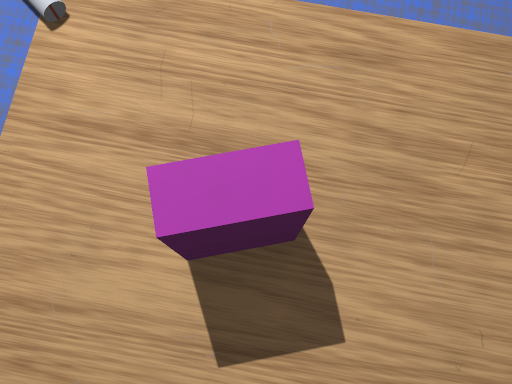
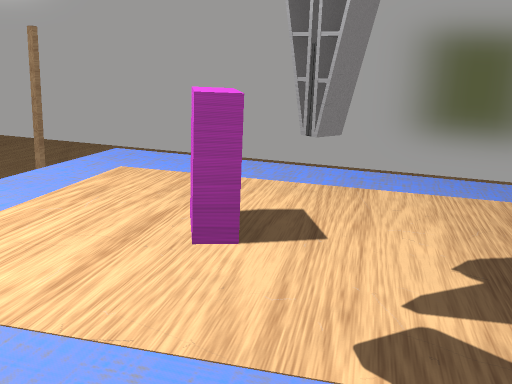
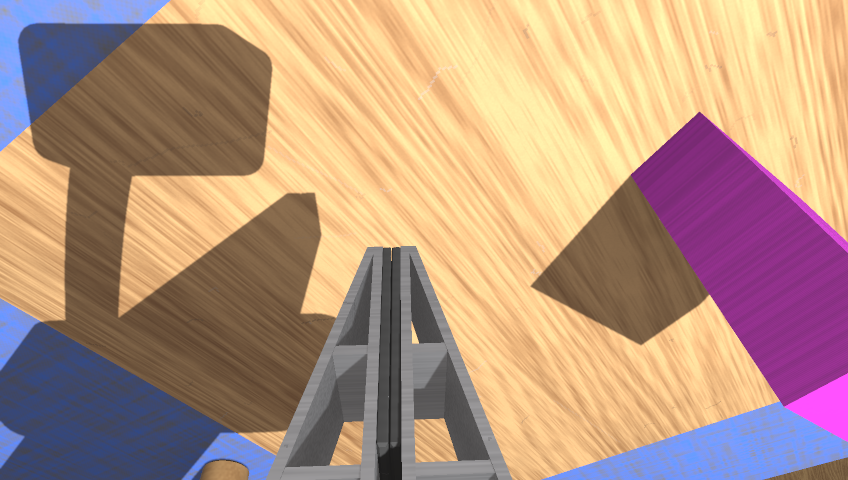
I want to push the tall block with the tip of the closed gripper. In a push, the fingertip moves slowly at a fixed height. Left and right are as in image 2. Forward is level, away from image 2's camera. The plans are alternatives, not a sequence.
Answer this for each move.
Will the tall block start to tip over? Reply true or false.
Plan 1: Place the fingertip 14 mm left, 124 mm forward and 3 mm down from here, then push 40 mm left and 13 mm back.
true
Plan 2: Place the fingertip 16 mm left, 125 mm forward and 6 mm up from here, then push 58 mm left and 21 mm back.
true
